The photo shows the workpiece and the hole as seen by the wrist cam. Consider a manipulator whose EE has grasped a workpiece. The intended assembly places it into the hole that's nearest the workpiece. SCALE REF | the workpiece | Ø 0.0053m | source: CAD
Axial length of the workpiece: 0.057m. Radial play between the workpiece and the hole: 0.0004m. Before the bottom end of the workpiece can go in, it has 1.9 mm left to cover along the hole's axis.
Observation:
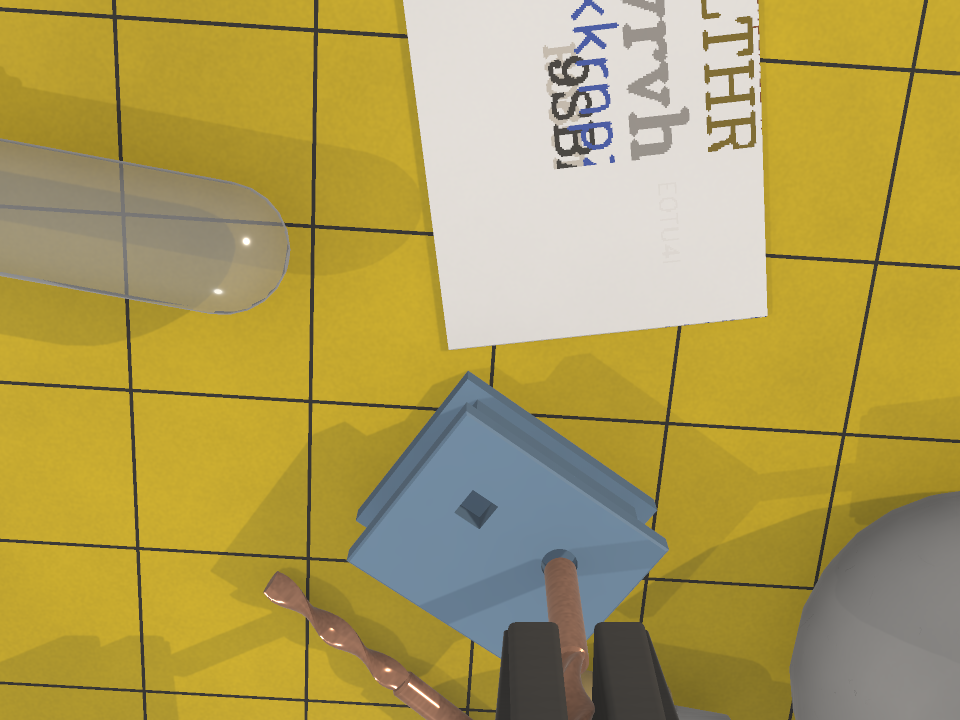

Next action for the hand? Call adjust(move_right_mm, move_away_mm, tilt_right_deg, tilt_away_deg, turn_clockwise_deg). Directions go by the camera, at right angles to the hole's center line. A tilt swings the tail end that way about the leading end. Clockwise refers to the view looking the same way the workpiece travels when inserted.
adjust(0.0, 0.1, 0, 0, 0)

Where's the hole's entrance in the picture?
(559, 565)

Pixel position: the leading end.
(560, 570)

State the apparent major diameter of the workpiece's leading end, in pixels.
26 px

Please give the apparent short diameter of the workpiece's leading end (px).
22 px

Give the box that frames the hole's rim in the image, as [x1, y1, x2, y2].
[541, 548, 577, 581]

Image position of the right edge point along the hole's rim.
(577, 563)

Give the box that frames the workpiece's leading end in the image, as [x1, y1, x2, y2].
[547, 558, 573, 581]

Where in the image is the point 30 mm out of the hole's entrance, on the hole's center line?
(571, 674)

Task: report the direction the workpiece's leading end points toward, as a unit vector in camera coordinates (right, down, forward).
[0.01, -0.34, 0.94]

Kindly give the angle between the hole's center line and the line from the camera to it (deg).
30°

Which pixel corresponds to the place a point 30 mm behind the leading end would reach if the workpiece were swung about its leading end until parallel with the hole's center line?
(573, 681)
